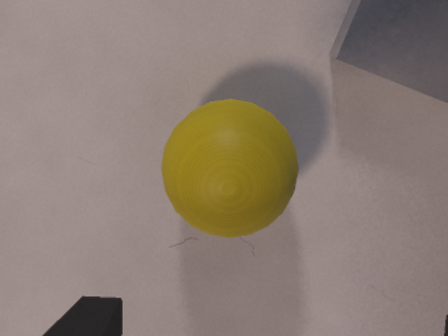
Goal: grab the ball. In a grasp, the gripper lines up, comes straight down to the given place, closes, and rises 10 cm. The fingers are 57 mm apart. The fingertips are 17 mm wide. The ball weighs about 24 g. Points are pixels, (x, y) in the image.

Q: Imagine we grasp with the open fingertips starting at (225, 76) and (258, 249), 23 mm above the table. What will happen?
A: It's held firmly, and lifts cleanly.
